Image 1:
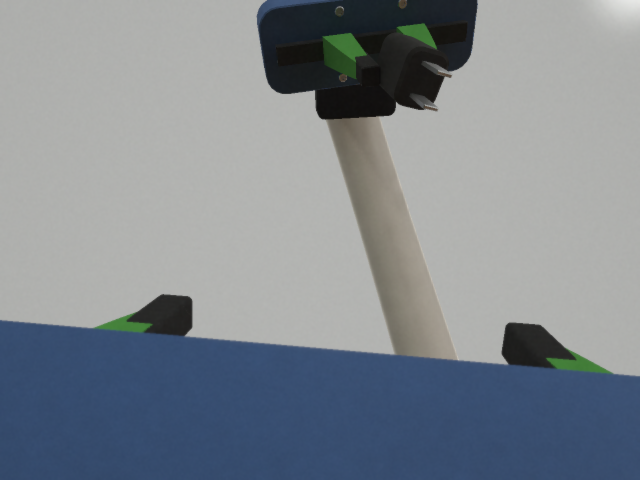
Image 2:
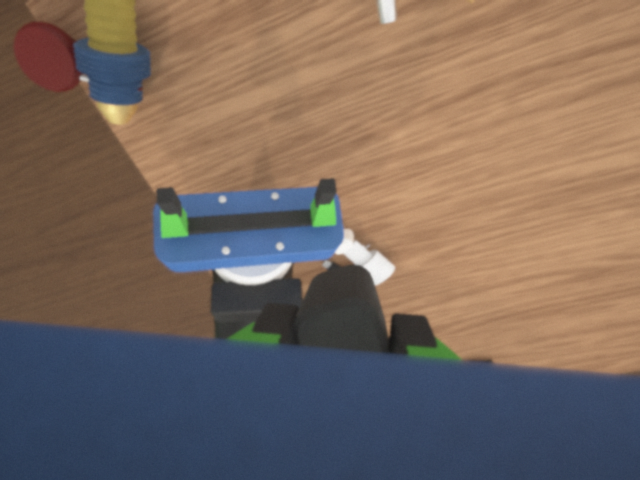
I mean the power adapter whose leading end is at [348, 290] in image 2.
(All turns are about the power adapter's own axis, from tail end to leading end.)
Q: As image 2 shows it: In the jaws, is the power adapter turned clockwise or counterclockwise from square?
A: Counterclockwise
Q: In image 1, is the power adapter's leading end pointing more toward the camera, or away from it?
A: Toward
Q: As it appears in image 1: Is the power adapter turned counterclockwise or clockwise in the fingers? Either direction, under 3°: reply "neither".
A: Clockwise
